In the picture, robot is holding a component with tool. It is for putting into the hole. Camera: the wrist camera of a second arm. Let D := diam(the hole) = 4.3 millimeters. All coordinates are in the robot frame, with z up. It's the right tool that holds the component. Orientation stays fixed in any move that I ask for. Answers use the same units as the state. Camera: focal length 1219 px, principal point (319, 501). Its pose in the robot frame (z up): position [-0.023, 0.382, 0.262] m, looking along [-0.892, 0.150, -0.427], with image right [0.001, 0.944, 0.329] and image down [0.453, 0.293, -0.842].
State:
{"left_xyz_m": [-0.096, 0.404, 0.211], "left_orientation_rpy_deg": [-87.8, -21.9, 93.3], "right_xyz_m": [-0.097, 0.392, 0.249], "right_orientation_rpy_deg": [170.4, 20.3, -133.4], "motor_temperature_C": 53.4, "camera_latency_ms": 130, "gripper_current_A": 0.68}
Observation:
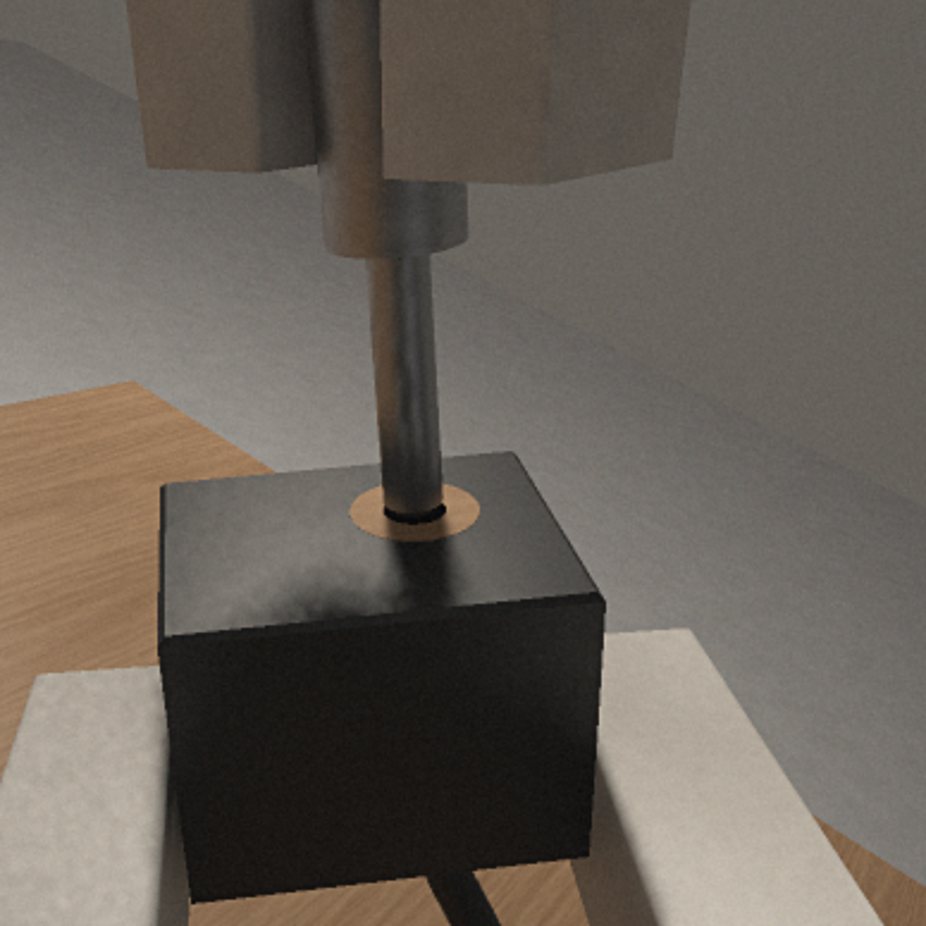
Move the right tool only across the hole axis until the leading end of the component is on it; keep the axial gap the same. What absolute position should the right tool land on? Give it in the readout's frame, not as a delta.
[-0.097, 0.392, 0.249]

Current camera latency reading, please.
130 ms
